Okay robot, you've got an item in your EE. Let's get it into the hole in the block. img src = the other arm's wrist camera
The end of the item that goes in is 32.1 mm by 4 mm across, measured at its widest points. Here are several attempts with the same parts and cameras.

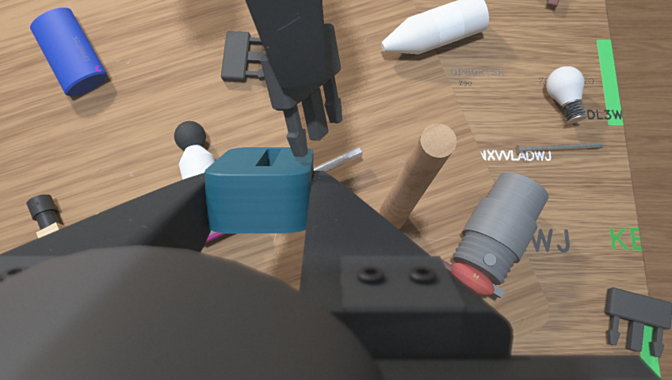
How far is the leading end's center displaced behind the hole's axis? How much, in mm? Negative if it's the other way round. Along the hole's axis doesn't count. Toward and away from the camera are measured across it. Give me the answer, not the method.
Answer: -1.5
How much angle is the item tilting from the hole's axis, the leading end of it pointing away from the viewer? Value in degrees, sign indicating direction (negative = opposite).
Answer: +15.0
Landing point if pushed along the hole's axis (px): (319, 157)
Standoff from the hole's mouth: 6.9 mm

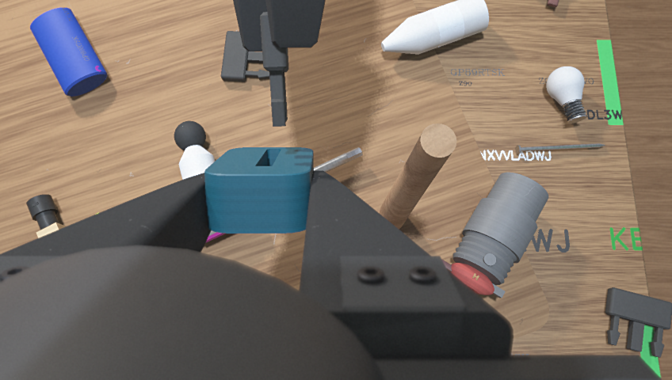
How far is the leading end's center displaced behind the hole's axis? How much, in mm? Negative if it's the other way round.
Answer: -0.5
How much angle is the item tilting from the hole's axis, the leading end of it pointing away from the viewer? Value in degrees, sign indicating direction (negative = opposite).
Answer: -1.9
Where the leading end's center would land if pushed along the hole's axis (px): (281, 156)
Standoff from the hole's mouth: 11.6 mm

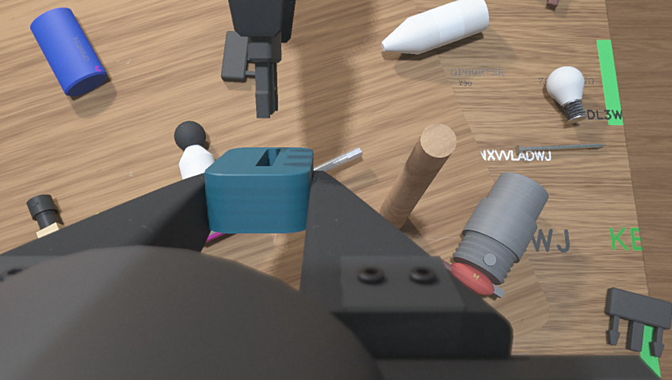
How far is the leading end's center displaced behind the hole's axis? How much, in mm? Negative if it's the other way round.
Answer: 0.0
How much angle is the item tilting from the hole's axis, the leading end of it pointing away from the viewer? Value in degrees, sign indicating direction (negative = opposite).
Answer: 0.0
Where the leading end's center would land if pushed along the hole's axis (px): (269, 156)
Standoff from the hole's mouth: 14.5 mm

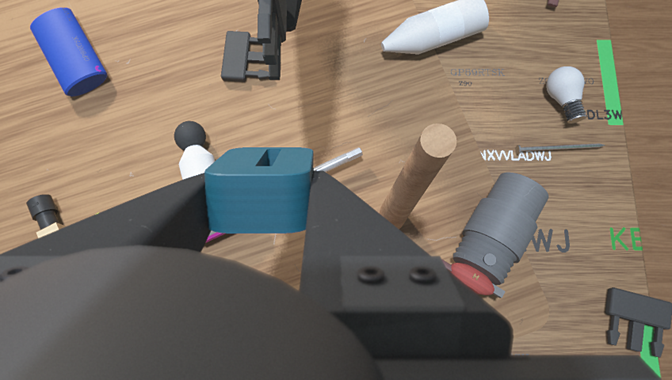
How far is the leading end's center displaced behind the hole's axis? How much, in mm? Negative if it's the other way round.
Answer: +5.8
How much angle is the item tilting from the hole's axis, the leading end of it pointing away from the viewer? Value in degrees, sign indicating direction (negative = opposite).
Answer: -27.6
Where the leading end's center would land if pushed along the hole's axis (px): (272, 153)
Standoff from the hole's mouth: 31.8 mm

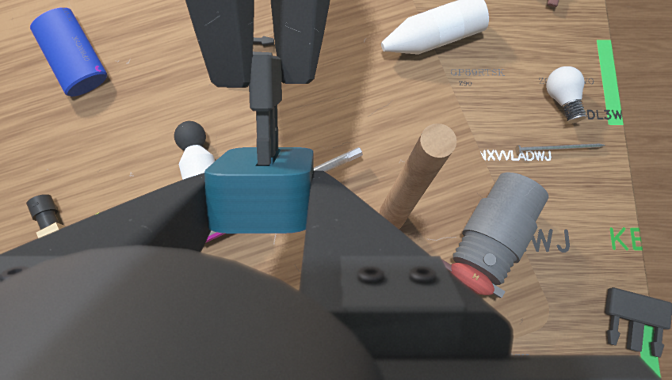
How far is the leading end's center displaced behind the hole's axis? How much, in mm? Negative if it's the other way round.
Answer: 0.0
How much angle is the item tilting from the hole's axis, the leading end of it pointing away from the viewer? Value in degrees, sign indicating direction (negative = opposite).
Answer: +0.2
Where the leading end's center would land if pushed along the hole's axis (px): (268, 156)
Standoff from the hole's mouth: 0.2 mm

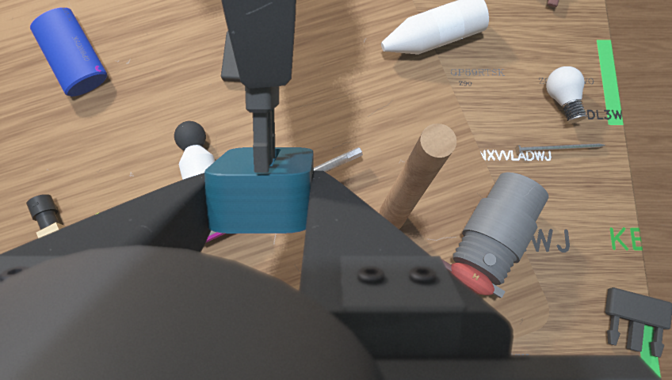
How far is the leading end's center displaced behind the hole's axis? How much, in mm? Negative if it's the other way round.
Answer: -16.2
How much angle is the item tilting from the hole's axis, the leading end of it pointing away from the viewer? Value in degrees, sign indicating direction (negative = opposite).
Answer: -1.8
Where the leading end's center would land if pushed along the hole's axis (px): (265, 166)
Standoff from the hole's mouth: 0.6 mm

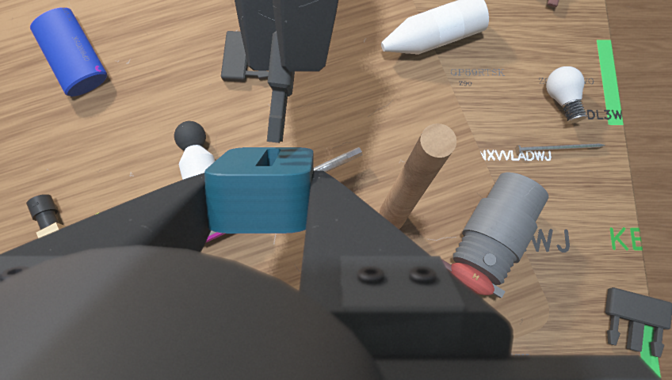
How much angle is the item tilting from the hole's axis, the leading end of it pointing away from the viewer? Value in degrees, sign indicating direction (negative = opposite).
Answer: -7.2
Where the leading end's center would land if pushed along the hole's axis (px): (275, 156)
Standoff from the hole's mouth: 5.2 mm

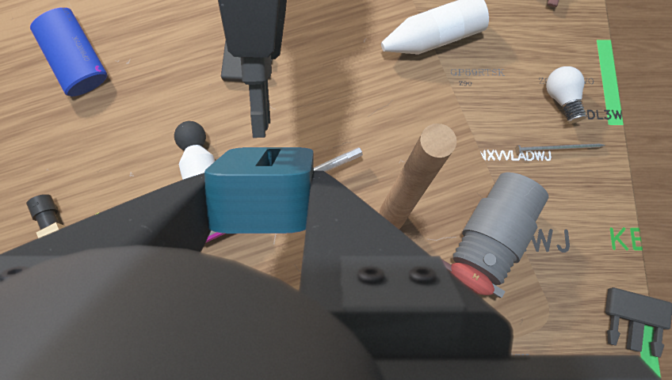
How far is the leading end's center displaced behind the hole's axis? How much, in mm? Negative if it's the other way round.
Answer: +3.2
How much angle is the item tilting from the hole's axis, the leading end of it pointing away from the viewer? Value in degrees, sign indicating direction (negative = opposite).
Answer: +3.0
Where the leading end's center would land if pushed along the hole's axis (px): (263, 155)
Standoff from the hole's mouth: 8.9 mm
